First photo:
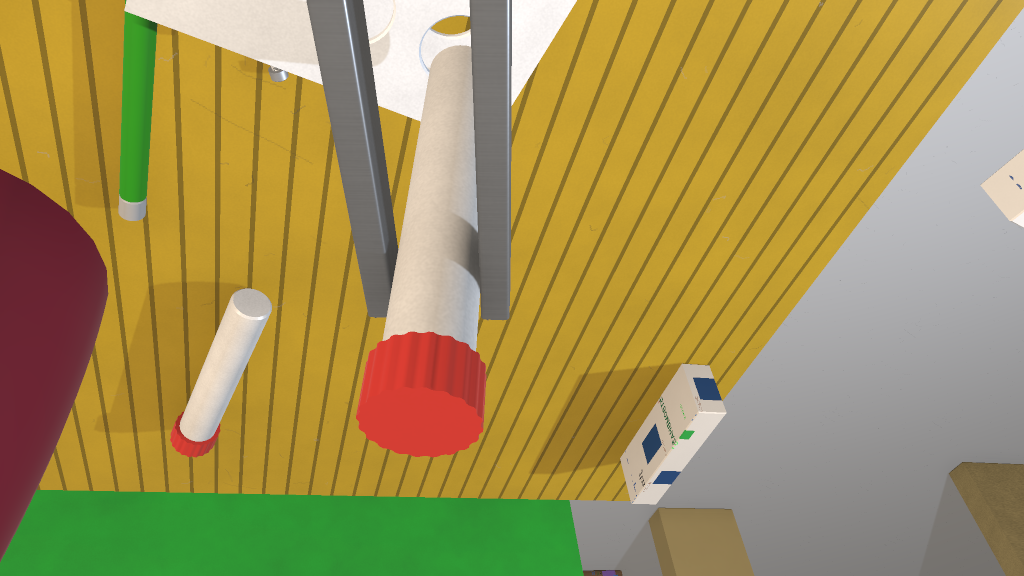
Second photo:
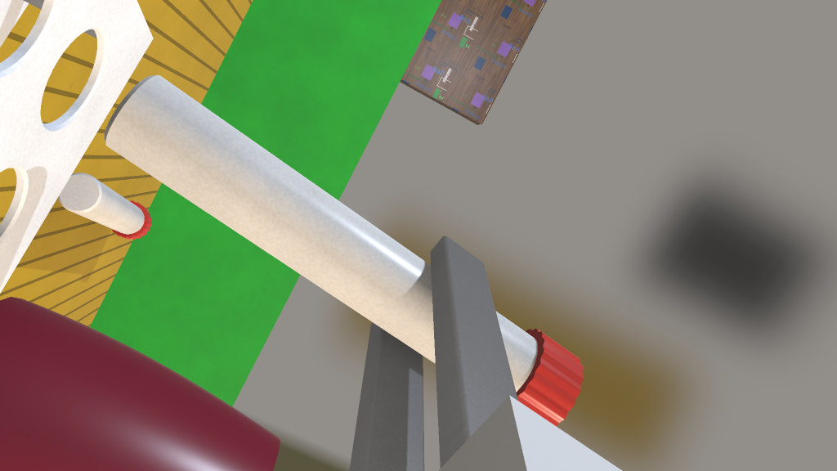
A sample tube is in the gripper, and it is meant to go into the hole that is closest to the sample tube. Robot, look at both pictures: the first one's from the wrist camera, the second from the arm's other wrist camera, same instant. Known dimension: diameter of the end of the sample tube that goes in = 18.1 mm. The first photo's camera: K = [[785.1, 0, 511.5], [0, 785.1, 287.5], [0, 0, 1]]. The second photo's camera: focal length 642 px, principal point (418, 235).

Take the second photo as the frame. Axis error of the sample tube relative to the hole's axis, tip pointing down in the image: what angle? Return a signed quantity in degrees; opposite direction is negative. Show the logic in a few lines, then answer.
Tip at (130, 108)
50 mm back along its center line: (331, 245)
If it were straight, that would be at (347, 218)
The difference has a component of 31.4 px down in the image
At about 4.55 px/mm, that's 31.4 / 4.55 = 6.9 mm
Its back end leans asin(6.9 / 50) = 8° that way, so its tip points up in the image
Answer: -8
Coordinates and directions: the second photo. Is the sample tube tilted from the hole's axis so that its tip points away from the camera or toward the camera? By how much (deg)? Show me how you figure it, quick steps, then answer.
If it were straight, the sample tube would be seen about 73° from end-on
It's seen about 76° from end-on
Its back end leans 76 - 73 = 3° away from the camera, so its tip points toward the camera
Answer: toward, 3°
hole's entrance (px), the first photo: (459, 52)
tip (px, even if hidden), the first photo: (462, 72)
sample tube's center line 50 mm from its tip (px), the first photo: (448, 189)
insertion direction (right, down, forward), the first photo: [-0.12, -0.73, 0.67]
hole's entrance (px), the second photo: (76, 80)
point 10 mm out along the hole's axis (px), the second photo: (123, 104)
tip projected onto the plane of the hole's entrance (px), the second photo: (74, 80)
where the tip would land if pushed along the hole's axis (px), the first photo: (459, 50)
